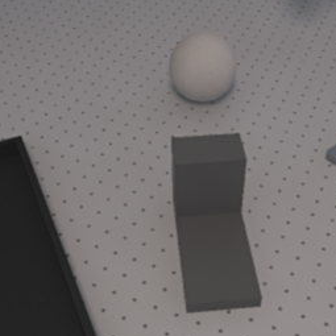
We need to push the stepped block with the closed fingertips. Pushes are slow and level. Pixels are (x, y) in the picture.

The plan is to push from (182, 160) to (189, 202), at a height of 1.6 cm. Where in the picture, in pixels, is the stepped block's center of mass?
(209, 204)

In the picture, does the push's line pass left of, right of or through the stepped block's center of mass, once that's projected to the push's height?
Left of it

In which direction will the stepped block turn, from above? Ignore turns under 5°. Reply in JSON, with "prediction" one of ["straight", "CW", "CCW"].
{"prediction": "CCW"}
